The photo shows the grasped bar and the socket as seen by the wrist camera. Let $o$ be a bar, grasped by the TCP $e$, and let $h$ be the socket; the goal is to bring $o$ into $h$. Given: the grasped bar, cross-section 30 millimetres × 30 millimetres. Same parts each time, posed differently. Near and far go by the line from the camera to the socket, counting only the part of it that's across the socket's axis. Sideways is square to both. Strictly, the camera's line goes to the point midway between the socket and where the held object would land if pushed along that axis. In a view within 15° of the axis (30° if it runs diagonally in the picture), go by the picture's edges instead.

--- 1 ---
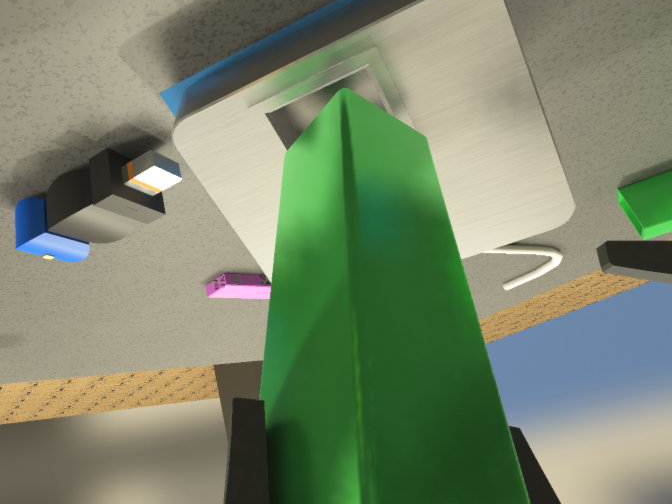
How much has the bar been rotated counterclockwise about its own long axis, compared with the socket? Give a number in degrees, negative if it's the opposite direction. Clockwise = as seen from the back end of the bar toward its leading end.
29

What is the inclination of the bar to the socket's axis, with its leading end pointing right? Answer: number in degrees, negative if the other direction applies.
6

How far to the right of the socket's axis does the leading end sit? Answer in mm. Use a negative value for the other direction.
2.9

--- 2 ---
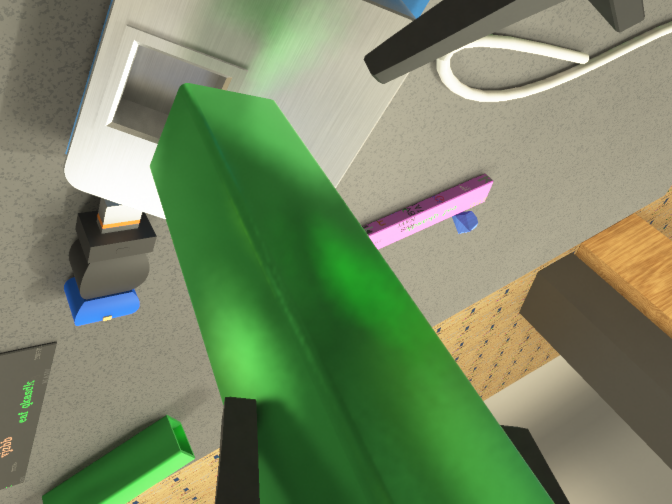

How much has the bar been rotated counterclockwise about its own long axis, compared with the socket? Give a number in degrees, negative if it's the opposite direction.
1

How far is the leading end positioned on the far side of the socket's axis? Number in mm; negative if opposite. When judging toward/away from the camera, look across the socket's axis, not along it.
-6.8

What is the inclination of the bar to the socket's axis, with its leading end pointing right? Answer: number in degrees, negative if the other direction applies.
-19

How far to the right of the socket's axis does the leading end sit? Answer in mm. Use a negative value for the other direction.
15.6

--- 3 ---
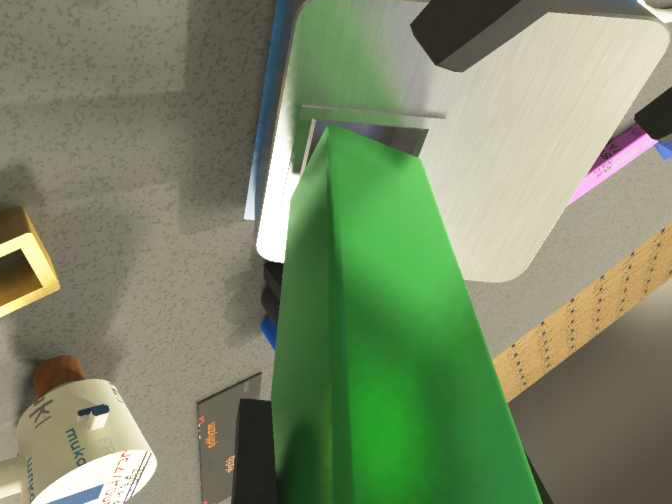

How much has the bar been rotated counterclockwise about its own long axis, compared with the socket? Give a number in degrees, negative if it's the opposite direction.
-14

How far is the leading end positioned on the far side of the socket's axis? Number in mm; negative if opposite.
1.1

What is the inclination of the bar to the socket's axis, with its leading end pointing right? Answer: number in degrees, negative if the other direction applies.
3

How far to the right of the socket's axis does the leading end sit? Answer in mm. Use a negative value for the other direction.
-1.9

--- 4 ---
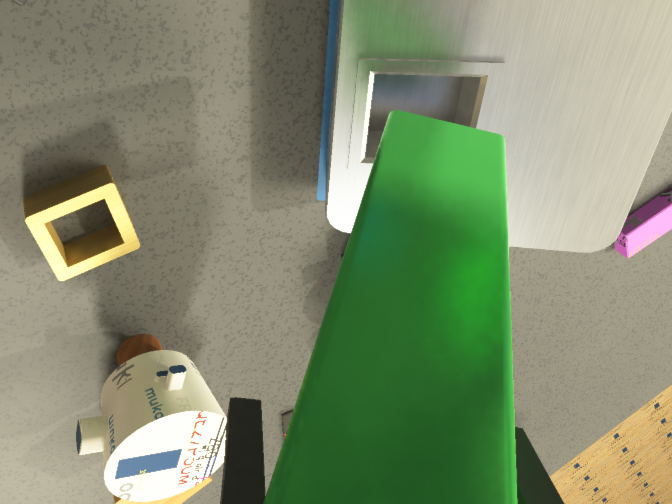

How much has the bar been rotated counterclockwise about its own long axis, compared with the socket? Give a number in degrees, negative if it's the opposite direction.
-7

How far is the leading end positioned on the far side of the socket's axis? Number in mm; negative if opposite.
2.3

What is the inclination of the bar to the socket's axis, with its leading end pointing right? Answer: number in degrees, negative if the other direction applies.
12

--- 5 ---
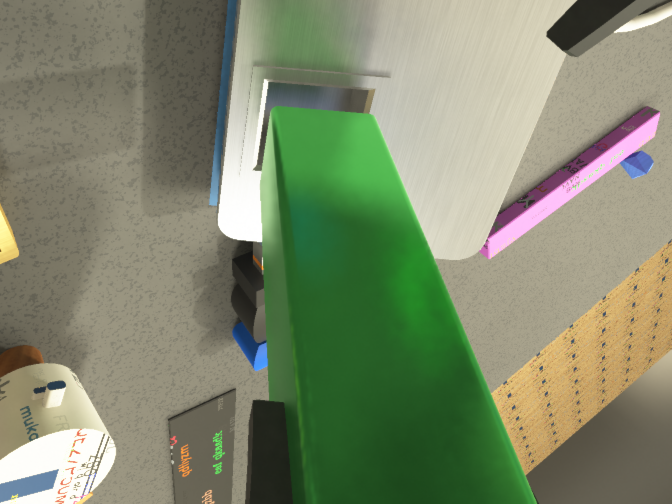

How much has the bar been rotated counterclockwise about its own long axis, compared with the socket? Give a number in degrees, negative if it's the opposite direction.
0

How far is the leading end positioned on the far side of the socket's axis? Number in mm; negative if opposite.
0.0

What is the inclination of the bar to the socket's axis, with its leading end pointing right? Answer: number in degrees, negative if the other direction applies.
0

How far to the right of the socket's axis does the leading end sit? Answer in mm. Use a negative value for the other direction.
0.0

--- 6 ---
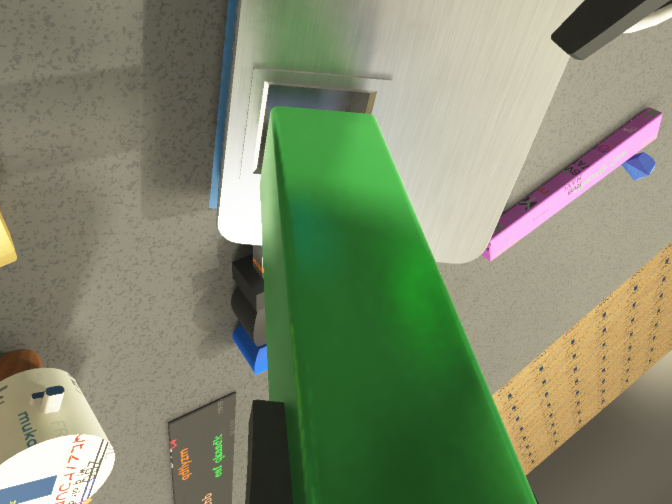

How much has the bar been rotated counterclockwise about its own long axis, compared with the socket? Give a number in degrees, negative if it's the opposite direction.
0

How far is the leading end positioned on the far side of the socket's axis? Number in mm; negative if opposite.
0.1

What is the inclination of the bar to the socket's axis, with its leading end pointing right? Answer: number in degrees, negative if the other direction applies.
0

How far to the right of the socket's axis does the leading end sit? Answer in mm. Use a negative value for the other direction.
-0.1

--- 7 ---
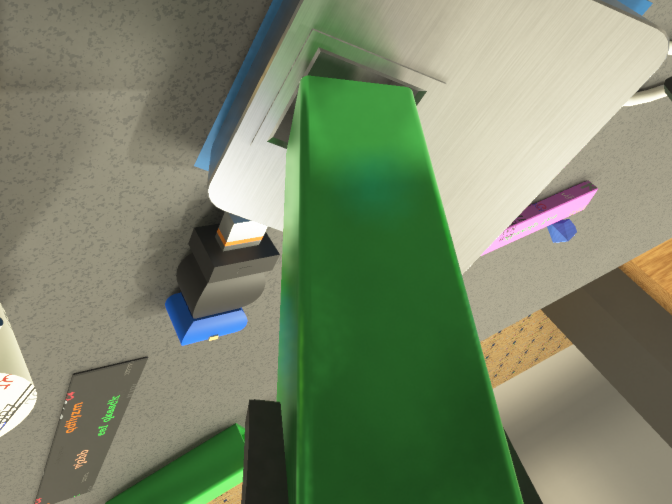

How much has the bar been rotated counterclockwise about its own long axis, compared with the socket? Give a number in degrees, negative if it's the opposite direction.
18

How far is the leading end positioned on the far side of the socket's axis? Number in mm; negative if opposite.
0.0

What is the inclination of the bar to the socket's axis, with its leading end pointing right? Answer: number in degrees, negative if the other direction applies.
5

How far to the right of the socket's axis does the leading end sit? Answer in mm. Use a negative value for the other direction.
0.0

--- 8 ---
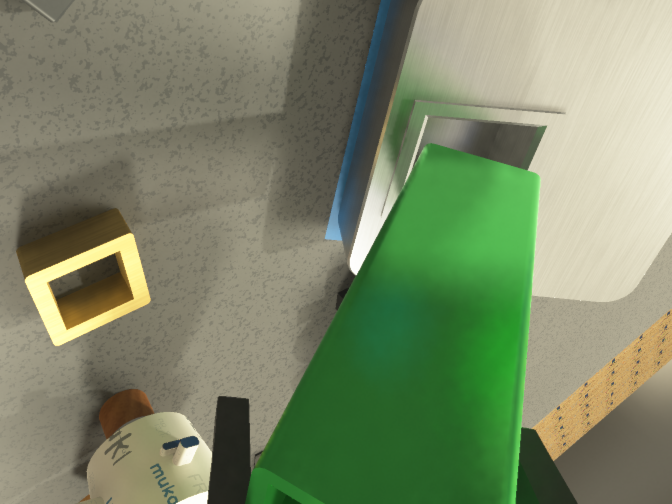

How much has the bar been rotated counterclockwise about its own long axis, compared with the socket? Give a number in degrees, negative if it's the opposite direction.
0

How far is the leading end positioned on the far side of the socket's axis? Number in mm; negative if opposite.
3.1

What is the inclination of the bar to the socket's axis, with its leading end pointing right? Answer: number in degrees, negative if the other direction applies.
18

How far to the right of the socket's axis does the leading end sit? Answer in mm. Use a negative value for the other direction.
-5.1
